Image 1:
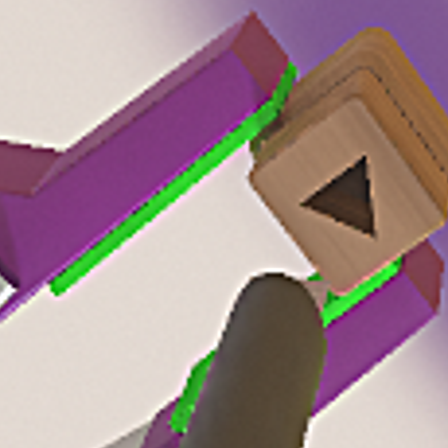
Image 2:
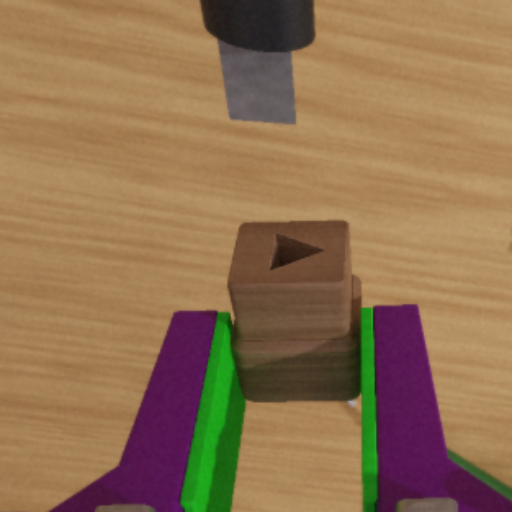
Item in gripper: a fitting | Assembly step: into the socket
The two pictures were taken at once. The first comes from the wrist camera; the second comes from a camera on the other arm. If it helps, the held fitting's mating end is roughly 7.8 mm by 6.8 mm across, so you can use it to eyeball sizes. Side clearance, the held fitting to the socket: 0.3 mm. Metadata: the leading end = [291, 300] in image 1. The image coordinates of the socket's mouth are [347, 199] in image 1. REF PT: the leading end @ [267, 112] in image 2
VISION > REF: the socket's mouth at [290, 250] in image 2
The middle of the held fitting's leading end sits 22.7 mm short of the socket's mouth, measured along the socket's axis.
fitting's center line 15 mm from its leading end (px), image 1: [268, 370]
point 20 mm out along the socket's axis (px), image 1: [326, 265]
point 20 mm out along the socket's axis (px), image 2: [272, 117]
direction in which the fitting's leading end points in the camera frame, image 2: [0.00, 0.63, 0.77]
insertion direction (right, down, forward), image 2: [0.04, 0.66, 0.75]
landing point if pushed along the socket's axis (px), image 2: [288, 268]
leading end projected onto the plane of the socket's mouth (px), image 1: [317, 222]
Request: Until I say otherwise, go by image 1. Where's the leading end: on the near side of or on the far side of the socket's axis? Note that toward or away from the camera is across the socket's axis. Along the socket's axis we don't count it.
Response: far side
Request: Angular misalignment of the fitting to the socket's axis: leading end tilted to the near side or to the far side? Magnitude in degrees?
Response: near side, 3°
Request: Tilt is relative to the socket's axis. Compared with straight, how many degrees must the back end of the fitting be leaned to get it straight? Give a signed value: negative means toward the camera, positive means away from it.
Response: -3°
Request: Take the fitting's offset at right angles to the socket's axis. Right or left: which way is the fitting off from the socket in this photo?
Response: It's off to the left.
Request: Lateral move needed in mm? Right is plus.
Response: 2 mm
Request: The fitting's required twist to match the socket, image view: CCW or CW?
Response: CCW
